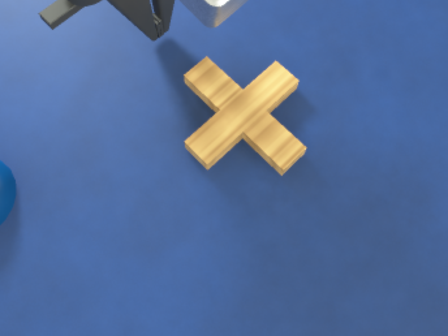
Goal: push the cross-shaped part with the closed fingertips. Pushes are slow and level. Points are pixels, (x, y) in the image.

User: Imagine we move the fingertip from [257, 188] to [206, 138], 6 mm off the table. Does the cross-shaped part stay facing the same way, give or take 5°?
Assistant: No.
